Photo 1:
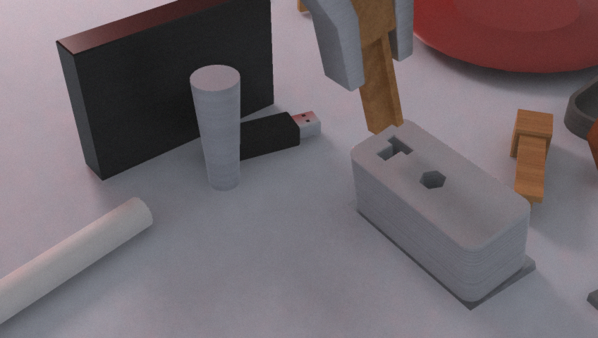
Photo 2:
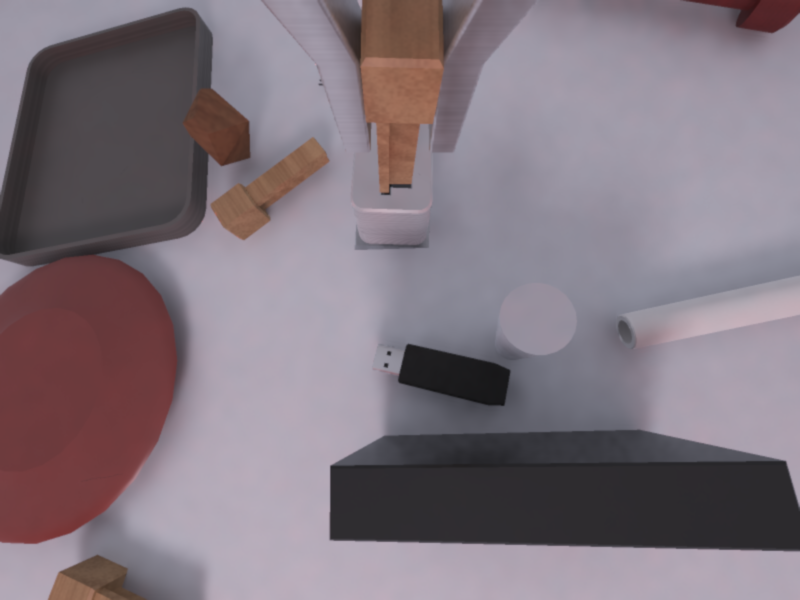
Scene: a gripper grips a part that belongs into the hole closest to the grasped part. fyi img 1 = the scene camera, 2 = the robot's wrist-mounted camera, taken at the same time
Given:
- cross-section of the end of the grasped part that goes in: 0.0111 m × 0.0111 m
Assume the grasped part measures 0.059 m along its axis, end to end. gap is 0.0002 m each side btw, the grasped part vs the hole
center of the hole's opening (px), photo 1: [392, 149]
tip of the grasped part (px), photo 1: [383, 126]
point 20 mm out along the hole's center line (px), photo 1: [389, 109]
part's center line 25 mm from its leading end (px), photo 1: [372, 71]
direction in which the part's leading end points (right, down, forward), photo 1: [0.23, 0.74, 0.63]
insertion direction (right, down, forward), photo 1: [0.14, 0.71, 0.69]
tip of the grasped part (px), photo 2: [395, 178]
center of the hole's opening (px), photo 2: [396, 181]
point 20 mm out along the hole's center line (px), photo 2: [396, 146]
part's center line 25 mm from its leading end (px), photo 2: [397, 135]
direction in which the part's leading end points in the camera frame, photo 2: [-0.03, 0.14, 0.99]
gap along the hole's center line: 9.2 mm
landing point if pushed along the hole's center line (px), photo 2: [395, 192]
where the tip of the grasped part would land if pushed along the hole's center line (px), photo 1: [384, 143]
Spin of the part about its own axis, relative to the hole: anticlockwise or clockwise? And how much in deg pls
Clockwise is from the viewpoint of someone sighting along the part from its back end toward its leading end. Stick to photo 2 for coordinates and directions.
2° anticlockwise
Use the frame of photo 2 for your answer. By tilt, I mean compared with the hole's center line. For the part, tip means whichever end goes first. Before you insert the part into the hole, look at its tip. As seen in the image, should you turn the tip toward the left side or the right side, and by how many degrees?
The right side, 2 degrees
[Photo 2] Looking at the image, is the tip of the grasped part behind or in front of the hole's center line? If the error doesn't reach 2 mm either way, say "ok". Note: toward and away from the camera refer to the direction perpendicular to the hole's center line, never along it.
in front
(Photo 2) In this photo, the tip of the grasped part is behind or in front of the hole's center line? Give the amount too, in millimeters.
4.6 mm in front
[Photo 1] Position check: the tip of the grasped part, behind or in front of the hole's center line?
behind
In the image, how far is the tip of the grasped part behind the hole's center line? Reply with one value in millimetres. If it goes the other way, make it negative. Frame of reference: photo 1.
3.7
